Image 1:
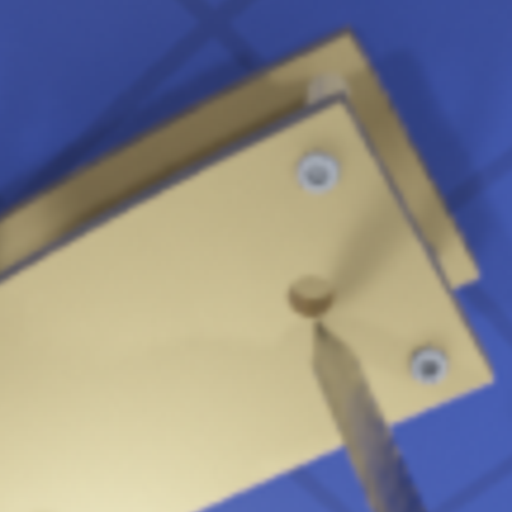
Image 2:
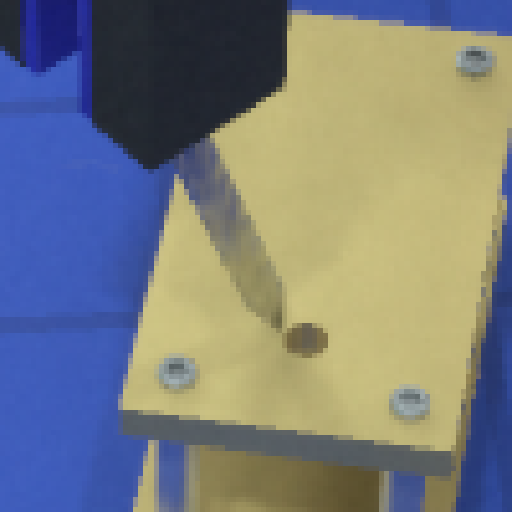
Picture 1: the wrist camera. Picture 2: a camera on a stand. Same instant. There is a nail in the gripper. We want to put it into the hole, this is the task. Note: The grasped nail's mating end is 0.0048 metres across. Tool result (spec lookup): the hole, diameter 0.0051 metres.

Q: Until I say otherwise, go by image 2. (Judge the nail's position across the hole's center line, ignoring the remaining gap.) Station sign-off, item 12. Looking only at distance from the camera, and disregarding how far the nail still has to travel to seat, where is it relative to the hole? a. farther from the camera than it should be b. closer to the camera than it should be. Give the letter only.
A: a

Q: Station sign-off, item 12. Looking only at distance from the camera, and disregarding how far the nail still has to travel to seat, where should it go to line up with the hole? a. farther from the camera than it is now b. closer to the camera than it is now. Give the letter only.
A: b

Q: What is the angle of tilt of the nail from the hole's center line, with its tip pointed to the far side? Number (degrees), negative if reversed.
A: 9

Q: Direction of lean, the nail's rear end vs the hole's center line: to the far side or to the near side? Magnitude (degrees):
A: 9° to the near side
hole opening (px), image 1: (310, 296)
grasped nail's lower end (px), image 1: (316, 323)
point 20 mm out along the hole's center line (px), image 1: (301, 389)
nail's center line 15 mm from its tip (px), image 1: (353, 406)
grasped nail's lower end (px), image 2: (280, 329)
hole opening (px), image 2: (306, 340)
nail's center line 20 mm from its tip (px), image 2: (232, 230)
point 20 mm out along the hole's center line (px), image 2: (312, 215)
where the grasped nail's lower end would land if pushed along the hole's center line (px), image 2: (280, 330)
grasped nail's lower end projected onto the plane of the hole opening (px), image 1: (316, 321)

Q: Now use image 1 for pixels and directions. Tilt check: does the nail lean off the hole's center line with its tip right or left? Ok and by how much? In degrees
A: 17° left

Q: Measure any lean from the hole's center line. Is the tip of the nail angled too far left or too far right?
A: Too far left
